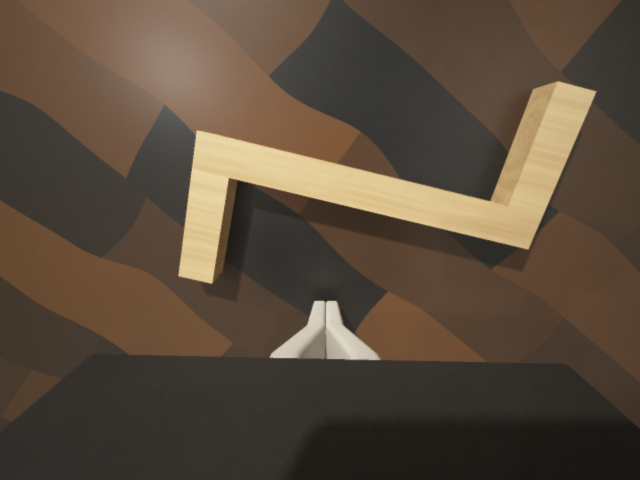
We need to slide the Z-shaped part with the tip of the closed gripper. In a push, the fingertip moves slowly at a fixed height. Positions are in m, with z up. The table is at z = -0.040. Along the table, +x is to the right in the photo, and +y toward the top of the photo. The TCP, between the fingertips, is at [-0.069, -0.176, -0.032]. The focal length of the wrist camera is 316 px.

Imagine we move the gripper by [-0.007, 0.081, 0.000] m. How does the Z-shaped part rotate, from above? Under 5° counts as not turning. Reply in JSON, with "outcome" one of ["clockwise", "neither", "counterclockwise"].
{"outcome": "clockwise"}

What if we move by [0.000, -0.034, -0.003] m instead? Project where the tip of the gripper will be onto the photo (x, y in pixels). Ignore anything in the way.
[325, 374]

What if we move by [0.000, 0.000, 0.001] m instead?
[325, 318]

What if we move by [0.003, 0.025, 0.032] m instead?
[333, 300]
